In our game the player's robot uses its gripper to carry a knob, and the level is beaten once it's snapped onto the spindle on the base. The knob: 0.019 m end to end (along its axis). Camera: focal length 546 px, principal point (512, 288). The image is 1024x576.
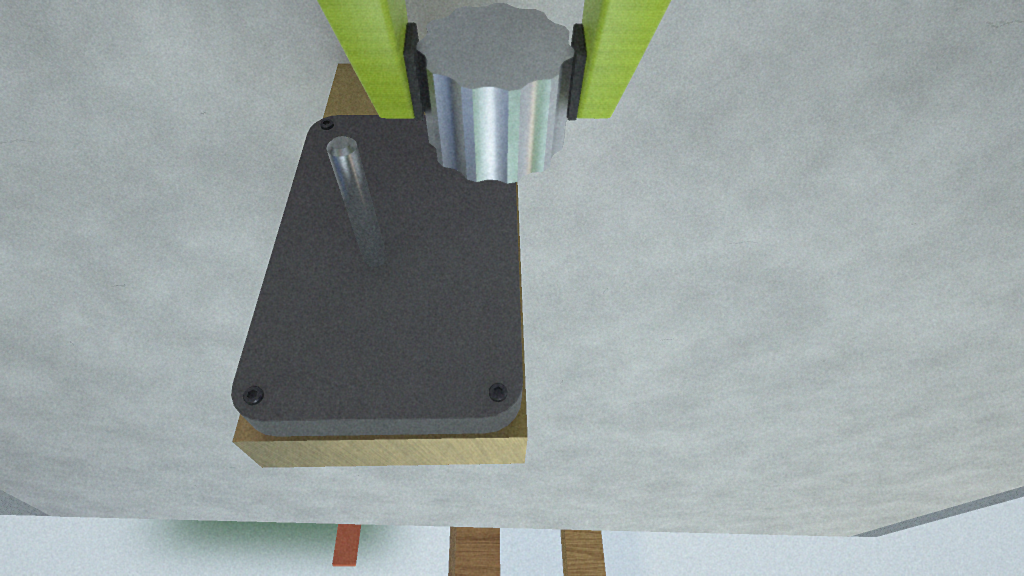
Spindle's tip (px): (340, 142)
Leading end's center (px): (496, 136)
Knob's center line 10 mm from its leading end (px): (496, 91)
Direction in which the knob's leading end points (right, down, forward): [-0.02, 0.58, 0.82]
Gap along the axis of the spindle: 1.5 mm
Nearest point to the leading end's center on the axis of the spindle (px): (338, 136)
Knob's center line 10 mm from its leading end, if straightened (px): (496, 91)
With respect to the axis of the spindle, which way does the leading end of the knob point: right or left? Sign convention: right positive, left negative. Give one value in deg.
0
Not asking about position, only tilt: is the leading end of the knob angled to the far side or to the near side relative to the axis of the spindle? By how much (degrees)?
0°
